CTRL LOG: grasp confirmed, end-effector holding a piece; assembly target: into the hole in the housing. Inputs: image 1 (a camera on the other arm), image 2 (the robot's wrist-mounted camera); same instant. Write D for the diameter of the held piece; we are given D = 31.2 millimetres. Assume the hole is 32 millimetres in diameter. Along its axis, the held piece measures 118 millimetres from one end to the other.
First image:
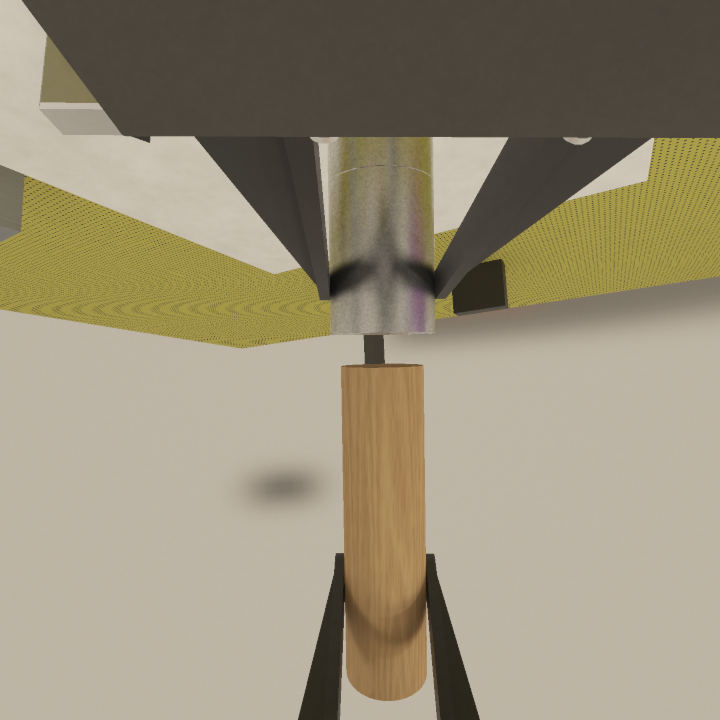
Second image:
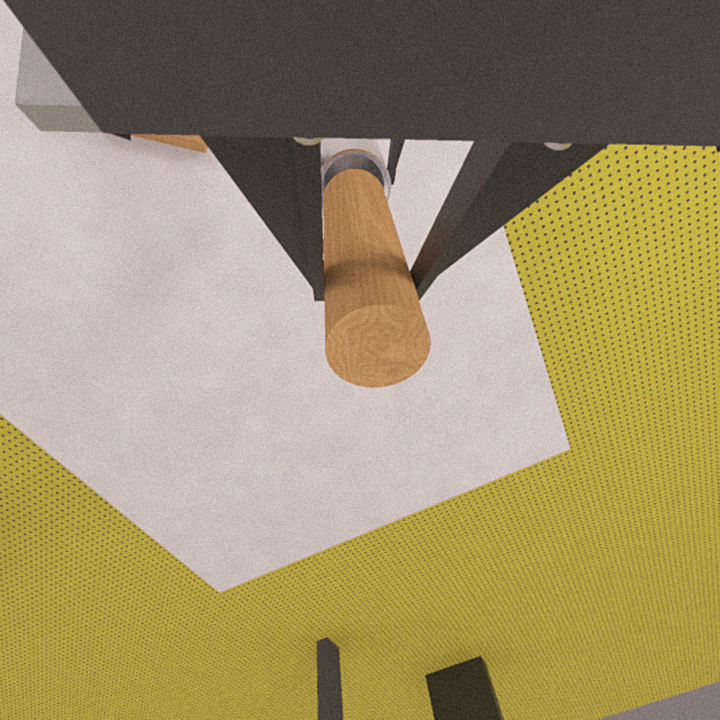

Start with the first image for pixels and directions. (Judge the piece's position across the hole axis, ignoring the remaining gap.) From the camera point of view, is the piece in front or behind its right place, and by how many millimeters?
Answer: Behind, 2.3 mm

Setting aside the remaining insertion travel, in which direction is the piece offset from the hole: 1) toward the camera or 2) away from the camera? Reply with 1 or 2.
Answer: 2
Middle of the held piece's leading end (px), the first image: (382, 365)
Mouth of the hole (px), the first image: (382, 333)
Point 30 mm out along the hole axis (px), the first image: (383, 413)
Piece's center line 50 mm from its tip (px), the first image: (383, 496)
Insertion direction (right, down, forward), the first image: [-0.02, -1.00, -0.03]
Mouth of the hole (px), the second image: (353, 188)
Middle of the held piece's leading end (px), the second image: (354, 201)
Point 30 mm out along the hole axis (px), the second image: (357, 211)
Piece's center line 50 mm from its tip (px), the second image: (361, 246)
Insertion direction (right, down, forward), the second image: [-0.07, -0.64, 0.76]
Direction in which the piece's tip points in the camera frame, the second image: [-0.07, -0.64, 0.76]
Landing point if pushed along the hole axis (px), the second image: (352, 193)
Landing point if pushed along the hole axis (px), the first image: (381, 333)

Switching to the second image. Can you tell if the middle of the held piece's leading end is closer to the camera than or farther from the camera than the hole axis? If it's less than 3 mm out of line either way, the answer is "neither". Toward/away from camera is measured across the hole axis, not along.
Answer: neither

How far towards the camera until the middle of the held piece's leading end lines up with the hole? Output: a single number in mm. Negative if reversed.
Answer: +2.2
